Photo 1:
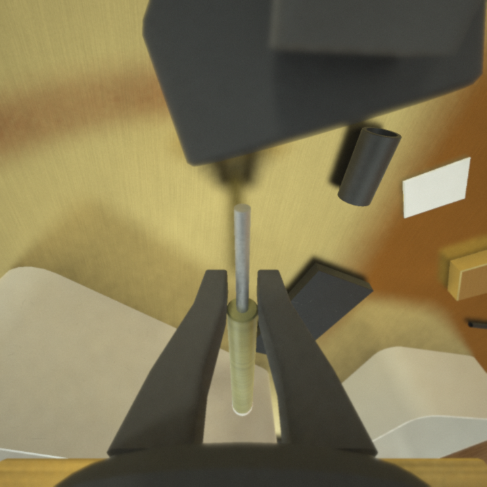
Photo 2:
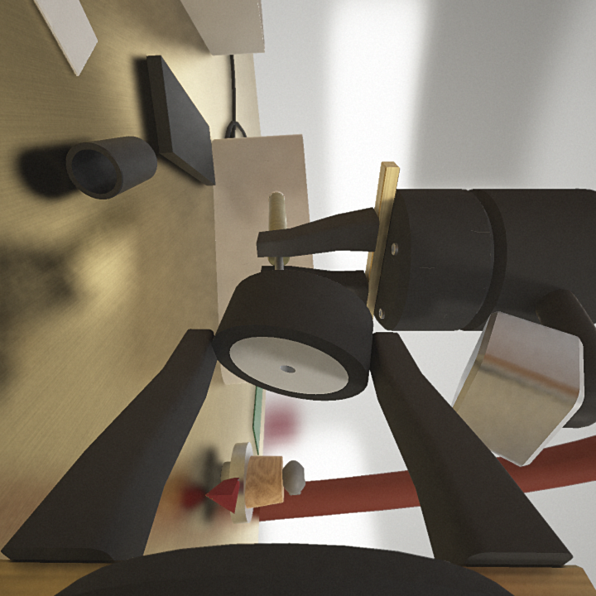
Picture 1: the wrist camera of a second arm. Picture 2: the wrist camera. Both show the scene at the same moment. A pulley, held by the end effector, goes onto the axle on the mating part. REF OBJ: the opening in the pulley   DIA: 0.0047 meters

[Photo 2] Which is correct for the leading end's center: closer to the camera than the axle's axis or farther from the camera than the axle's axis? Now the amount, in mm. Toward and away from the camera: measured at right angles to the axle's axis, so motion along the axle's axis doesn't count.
12 mm closer

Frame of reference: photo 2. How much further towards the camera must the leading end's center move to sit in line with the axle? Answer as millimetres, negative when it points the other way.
-12
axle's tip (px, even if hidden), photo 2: (280, 308)
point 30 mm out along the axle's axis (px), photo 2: (282, 365)
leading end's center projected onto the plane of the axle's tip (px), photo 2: (297, 281)
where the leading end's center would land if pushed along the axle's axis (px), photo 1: (295, 223)
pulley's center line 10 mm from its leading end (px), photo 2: (294, 343)

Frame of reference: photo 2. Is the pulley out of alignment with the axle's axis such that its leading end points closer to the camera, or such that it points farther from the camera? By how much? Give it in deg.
16° closer

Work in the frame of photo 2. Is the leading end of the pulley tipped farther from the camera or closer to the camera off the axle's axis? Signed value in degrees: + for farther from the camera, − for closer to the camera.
-16
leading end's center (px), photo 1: (309, 129)

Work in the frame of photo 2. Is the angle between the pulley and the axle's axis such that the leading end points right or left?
right

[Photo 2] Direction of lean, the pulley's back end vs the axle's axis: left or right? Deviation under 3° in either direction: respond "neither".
left
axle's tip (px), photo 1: (242, 207)

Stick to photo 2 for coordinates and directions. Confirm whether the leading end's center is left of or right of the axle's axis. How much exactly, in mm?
7 mm right

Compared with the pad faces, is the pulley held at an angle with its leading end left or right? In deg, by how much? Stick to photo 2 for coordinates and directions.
12° right
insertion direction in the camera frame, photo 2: [-0.06, -0.60, 0.80]
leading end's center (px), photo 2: (301, 316)
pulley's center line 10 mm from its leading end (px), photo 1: (298, 67)

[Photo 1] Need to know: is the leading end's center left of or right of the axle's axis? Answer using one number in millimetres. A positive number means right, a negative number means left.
+13
